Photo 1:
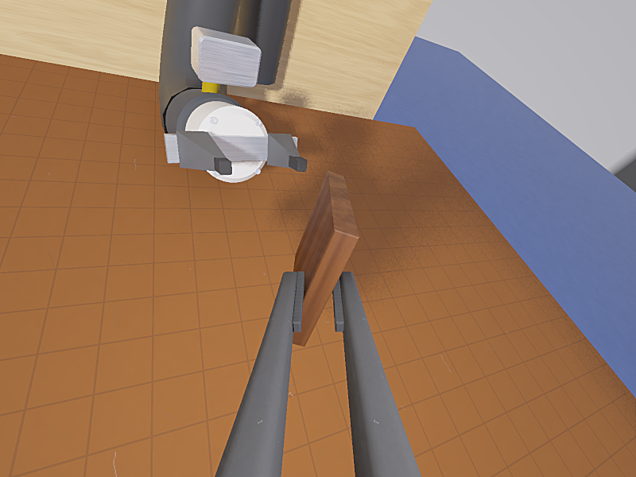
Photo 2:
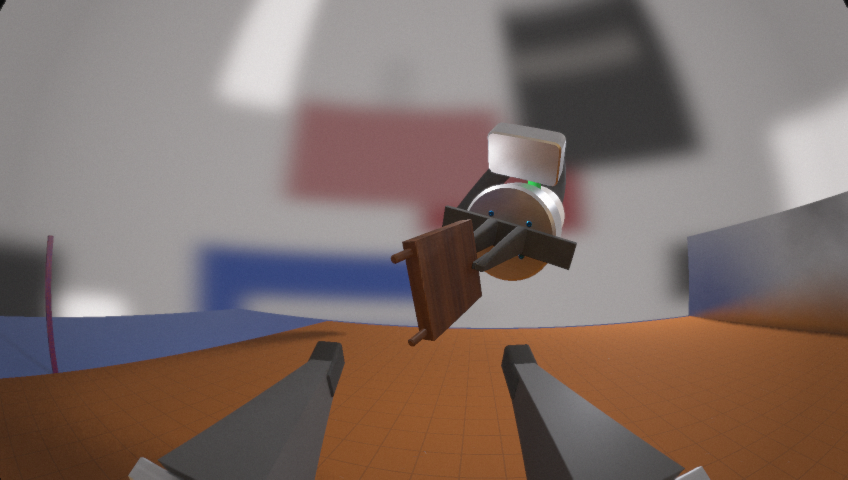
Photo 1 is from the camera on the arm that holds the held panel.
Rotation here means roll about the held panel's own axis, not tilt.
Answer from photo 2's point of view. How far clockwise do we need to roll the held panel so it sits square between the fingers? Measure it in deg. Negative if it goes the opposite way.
20.2
